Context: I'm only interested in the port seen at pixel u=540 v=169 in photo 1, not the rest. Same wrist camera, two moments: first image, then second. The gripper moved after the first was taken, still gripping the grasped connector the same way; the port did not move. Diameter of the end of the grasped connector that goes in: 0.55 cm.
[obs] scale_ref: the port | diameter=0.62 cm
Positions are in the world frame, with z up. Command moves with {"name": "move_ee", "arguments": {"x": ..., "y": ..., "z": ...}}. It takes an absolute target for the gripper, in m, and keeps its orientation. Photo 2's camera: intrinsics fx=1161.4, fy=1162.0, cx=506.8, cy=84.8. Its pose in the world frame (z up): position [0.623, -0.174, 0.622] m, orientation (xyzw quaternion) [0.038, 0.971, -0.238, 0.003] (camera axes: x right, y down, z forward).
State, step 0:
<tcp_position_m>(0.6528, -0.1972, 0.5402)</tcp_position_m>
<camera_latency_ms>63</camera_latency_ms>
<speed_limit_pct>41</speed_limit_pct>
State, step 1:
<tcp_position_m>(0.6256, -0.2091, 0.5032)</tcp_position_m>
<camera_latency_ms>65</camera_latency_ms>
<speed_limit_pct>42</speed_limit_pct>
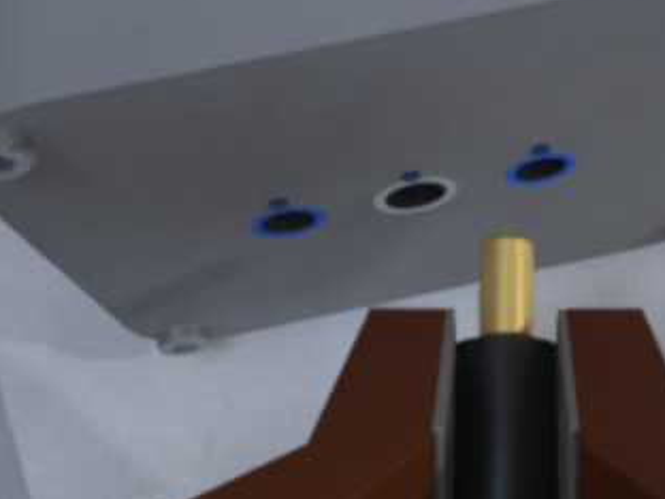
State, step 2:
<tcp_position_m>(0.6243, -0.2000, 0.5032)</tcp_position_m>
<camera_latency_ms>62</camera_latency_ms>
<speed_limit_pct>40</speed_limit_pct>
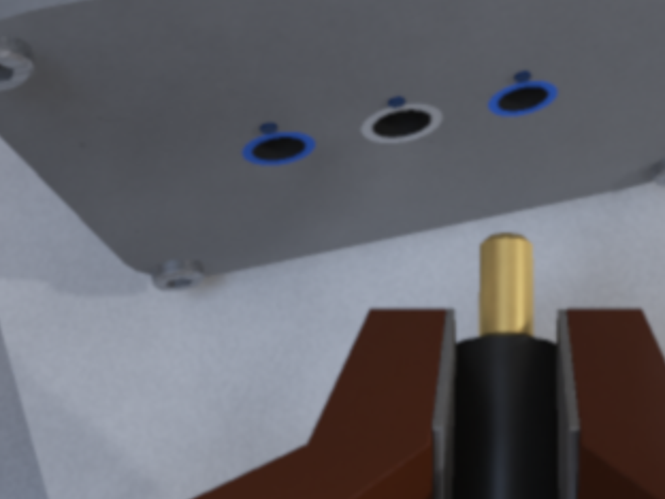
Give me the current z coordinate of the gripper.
0.5032 m
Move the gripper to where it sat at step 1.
{"name": "move_ee", "arguments": {"x": 0.6256, "y": -0.2091, "z": 0.5032}}
